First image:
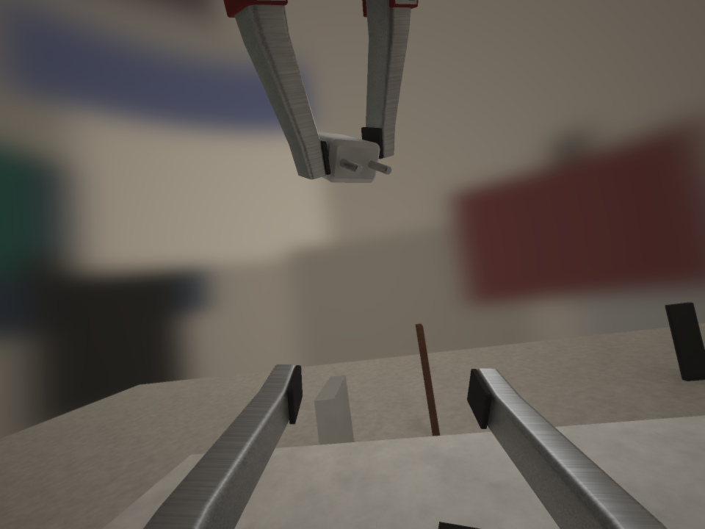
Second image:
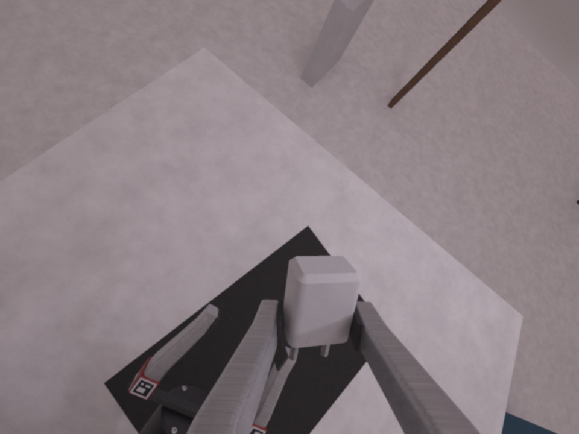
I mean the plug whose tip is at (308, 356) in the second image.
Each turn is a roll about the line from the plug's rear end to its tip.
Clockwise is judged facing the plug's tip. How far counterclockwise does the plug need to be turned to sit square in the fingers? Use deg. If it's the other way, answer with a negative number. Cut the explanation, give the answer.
14
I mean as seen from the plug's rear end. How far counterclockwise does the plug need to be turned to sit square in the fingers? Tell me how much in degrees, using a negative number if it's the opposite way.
-14
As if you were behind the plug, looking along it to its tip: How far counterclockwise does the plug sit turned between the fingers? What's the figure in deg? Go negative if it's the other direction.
14
